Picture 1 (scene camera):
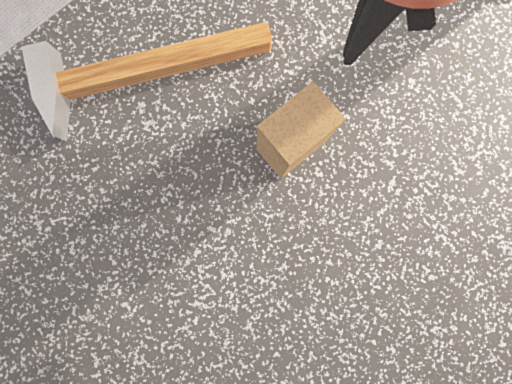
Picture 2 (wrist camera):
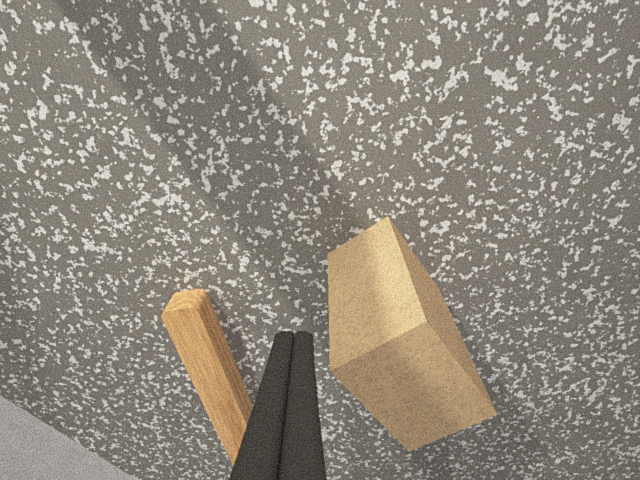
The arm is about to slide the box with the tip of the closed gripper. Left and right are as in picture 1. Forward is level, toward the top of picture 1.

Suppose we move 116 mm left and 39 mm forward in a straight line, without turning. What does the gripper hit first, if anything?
Nothing
